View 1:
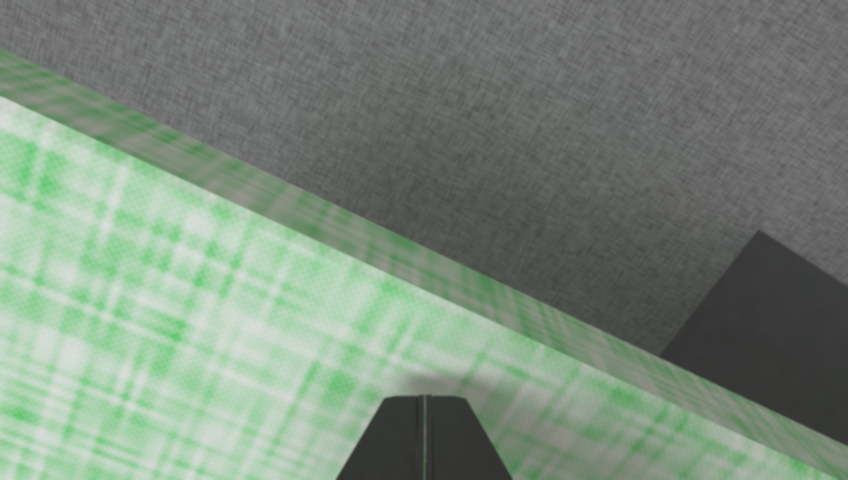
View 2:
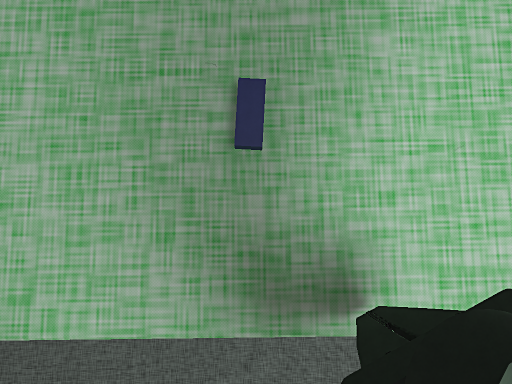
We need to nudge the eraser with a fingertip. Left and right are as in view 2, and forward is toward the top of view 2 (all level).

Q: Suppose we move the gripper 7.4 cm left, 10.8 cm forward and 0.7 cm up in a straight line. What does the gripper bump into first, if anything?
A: Nothing
